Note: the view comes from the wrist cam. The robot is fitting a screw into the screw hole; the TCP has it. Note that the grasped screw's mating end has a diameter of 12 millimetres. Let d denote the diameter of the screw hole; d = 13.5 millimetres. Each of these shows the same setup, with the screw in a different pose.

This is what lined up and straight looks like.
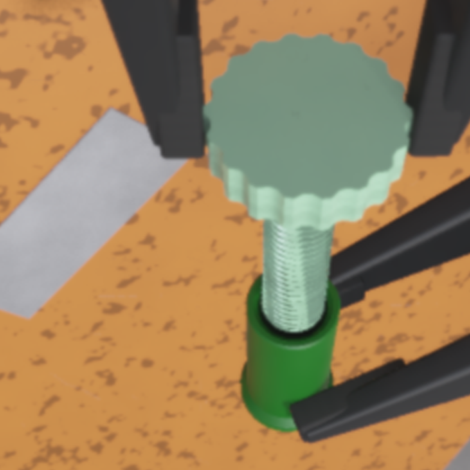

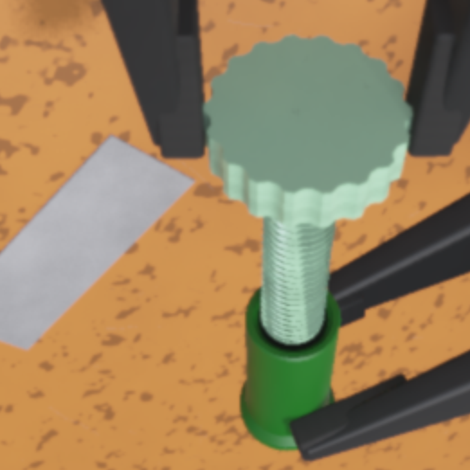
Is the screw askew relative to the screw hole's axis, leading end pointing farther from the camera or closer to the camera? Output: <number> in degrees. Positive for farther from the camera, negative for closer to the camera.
-0.2
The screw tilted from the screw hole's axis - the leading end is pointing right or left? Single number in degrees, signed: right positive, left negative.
-0.2
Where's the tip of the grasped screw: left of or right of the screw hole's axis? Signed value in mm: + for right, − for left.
-0.1
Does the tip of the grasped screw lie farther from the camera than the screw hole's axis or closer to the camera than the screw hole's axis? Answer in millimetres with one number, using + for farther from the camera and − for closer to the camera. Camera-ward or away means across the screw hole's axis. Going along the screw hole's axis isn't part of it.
-0.1
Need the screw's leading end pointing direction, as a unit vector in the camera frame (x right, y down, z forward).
[0.00, 0.59, 0.81]
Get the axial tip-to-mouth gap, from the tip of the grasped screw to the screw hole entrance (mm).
0.2 mm

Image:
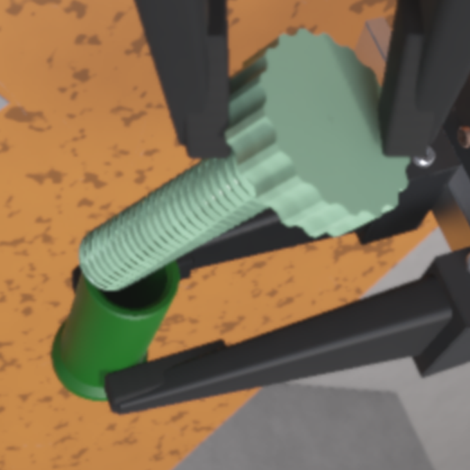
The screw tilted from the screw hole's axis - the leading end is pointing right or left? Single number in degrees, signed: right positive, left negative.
-23.5
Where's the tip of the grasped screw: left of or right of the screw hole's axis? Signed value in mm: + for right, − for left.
-5.6
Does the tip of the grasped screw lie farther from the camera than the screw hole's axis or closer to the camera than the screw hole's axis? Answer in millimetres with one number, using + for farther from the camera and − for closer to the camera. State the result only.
-1.9
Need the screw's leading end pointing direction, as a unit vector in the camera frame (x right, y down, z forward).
[-0.64, 0.38, 0.67]
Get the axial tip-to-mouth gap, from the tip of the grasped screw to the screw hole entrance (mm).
4.9 mm

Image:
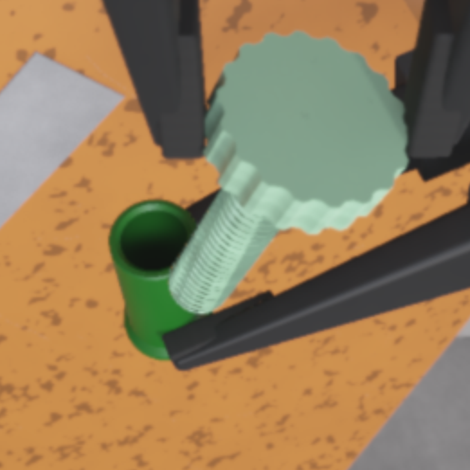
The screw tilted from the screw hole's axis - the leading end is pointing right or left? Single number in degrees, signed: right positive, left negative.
-18.2
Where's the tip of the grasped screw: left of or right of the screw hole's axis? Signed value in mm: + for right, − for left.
+7.0
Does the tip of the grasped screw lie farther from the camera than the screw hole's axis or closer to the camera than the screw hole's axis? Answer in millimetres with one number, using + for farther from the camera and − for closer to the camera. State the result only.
-13.6
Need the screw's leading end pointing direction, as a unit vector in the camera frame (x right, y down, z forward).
[-0.32, 0.47, 0.82]
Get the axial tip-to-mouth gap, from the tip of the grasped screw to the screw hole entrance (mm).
4.2 mm

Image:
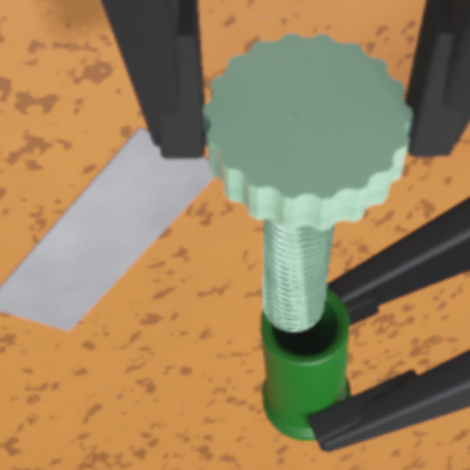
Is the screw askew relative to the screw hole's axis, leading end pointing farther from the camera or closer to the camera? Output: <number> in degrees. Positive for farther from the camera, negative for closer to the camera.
-0.1
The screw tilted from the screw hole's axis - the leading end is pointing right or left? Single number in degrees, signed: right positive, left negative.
-3.1
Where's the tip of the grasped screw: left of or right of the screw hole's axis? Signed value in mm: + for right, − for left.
-2.1
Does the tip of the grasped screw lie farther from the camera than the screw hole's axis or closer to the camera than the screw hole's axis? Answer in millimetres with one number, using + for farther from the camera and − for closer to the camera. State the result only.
-1.6
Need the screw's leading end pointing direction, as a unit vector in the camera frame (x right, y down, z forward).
[0.00, 0.54, 0.84]
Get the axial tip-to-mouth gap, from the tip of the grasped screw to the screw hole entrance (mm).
12.0 mm

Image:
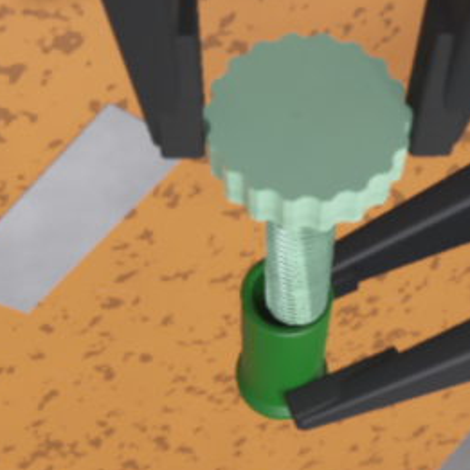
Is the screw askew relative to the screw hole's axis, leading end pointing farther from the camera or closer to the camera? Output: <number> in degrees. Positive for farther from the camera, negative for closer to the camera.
+1.6
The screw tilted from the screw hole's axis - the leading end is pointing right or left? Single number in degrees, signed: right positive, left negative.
+0.6
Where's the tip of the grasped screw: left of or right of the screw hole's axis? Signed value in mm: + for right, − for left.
+1.9
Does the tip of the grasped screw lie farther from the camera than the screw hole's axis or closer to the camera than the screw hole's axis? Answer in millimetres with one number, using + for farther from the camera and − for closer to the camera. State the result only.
-1.5
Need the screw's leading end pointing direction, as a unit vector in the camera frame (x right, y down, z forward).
[0.01, 0.52, 0.85]
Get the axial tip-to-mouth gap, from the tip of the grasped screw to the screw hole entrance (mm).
1.4 mm

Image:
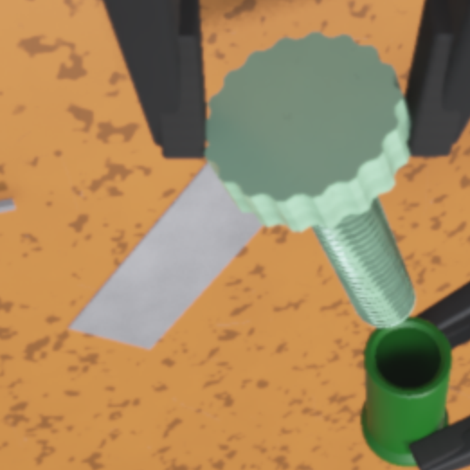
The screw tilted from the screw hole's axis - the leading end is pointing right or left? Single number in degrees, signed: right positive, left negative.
+11.3
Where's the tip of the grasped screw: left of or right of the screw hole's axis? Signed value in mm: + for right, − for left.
-4.6
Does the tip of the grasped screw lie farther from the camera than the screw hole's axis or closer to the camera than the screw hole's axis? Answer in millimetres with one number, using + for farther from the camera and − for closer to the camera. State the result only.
+1.2
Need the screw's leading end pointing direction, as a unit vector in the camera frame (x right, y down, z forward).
[0.30, 0.53, 0.79]
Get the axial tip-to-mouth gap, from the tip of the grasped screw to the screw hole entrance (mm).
23.1 mm

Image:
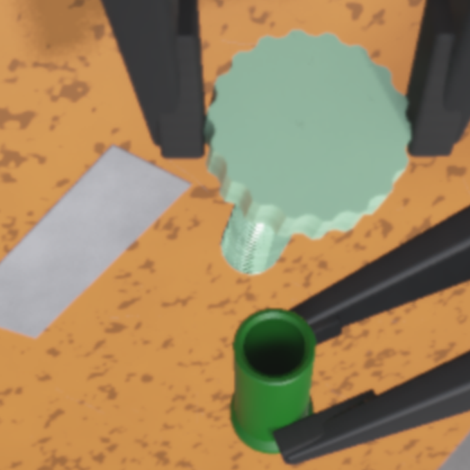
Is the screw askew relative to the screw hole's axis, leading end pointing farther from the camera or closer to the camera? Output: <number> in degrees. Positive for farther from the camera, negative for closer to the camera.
+12.5
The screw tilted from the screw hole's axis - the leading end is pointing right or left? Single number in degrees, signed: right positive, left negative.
-8.5
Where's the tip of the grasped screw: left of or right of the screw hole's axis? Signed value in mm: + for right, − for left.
-5.3
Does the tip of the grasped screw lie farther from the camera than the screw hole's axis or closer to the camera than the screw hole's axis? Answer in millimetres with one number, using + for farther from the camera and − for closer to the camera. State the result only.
+7.6
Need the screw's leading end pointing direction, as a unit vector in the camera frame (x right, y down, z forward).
[-0.14, 0.34, 0.93]
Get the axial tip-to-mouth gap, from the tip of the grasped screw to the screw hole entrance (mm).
29.7 mm
